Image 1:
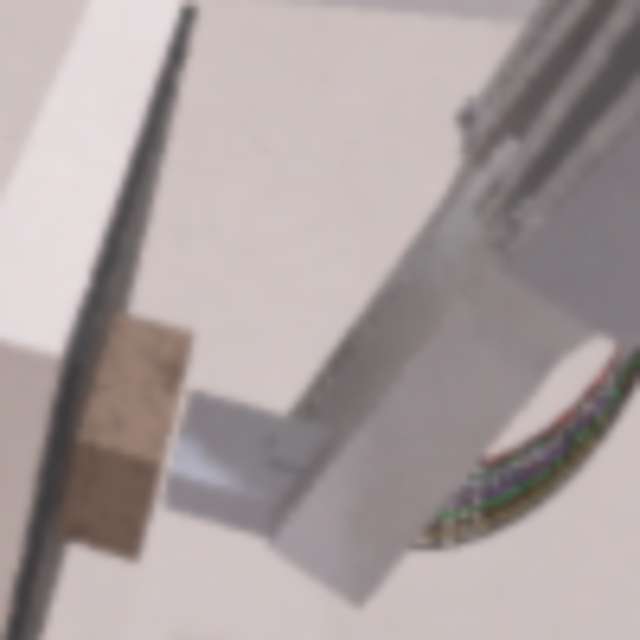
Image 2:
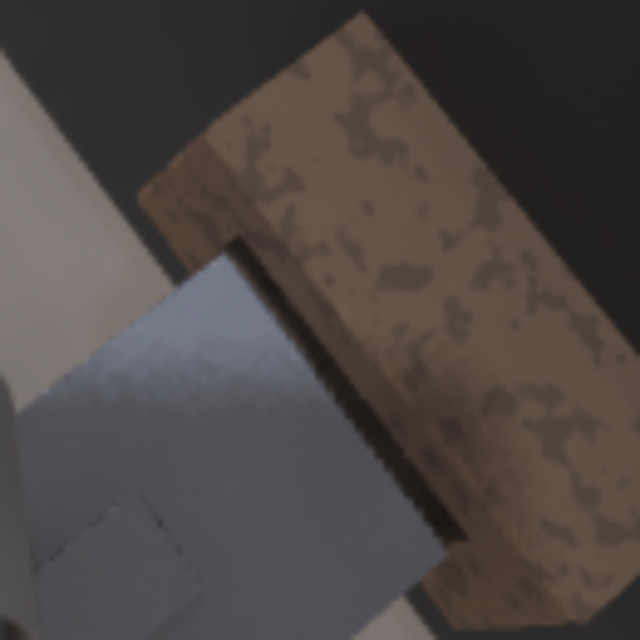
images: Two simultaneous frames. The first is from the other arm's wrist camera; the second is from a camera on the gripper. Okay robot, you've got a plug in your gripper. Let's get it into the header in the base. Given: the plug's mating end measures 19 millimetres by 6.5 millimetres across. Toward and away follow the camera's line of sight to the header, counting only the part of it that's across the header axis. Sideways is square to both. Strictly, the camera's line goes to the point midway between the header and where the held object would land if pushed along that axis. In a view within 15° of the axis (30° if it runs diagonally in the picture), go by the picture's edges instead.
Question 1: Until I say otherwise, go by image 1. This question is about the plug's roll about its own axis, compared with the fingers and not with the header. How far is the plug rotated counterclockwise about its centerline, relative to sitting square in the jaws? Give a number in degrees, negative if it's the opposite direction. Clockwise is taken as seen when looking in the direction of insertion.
15
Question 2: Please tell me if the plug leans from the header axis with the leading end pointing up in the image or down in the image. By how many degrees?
0°
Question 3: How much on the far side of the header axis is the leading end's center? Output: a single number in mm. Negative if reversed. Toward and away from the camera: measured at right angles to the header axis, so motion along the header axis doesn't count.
0
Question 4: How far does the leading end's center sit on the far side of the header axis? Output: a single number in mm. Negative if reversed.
0
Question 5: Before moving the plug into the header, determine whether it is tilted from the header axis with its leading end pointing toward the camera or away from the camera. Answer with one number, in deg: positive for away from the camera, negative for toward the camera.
0
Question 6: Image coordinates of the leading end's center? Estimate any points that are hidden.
(175, 446)
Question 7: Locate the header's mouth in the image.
(168, 443)
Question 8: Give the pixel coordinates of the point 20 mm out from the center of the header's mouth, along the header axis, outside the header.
(310, 484)
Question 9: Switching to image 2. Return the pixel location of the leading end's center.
(320, 405)
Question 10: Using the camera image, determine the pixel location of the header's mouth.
(334, 391)
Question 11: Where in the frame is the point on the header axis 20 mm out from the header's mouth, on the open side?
(51, 623)
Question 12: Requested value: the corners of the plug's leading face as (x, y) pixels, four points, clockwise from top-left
(198, 271), (227, 250), (452, 551), (411, 558)
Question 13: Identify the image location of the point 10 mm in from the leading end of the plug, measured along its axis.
(182, 518)
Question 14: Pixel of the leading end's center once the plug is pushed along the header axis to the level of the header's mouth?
(334, 393)
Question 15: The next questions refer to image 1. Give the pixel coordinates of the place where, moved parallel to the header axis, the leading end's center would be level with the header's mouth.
(168, 444)
